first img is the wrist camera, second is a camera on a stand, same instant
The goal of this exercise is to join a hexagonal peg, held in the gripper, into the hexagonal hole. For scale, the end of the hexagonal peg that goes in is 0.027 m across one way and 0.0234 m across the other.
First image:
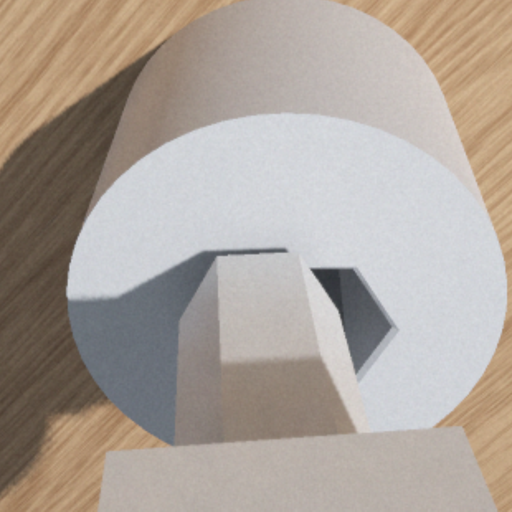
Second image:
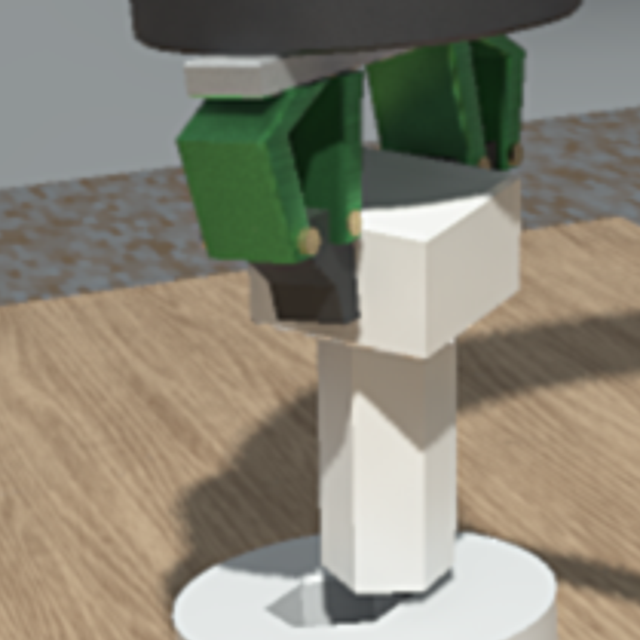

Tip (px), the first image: (259, 315)
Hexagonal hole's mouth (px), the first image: (310, 331)
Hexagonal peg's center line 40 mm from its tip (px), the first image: (277, 477)
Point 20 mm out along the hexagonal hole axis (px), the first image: (313, 412)
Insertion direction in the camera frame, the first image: [-0.01, -0.43, 0.90]
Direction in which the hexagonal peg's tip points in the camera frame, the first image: [-0.10, -0.32, 0.94]
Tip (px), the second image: (388, 563)
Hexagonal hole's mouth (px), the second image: (335, 599)
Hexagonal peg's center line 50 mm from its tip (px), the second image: (386, 336)
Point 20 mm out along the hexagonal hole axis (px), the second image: (327, 506)
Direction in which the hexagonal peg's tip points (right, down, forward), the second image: [-0.01, 0.89, 0.46]
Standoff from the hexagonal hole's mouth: 0.55 cm
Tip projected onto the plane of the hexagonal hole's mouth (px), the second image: (390, 588)
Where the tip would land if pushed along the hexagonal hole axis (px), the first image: (260, 296)
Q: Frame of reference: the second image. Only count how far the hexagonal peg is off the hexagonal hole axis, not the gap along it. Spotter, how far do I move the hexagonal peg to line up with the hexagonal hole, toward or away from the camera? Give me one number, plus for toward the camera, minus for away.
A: +3.3 mm
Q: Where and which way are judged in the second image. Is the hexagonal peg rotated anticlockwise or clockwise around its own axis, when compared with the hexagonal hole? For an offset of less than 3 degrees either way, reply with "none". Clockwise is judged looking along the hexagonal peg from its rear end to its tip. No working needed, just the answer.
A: none
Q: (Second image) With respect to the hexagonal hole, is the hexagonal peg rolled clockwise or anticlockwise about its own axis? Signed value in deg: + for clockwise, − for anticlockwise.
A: 0.0
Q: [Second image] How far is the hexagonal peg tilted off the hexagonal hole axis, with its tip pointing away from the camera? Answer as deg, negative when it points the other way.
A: 7.7
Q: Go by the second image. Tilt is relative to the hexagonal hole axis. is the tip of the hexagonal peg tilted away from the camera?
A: yes
